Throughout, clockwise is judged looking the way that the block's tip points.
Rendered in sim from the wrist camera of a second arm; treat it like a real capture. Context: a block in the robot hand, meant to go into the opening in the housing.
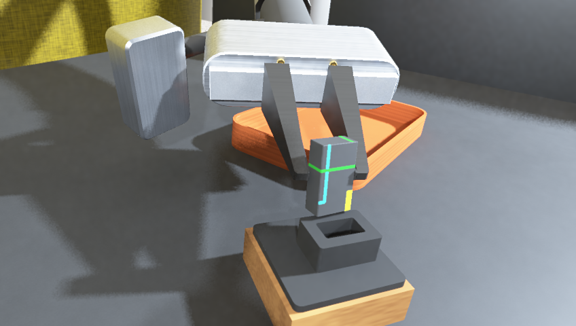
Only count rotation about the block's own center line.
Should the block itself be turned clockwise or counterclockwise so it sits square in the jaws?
Clockwise
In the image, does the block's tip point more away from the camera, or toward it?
Away
